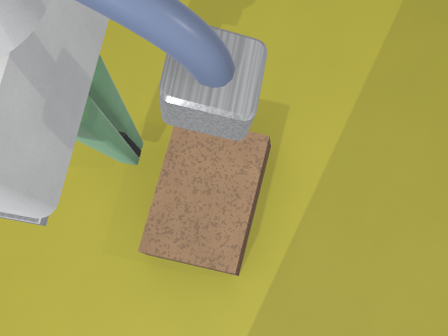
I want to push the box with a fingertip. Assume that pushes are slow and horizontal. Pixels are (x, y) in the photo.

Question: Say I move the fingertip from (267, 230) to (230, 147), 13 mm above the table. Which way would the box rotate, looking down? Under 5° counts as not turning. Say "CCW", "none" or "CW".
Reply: CCW

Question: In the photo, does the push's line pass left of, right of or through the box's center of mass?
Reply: Right of it

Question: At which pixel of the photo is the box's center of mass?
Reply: (207, 196)

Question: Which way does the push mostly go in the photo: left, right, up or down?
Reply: up
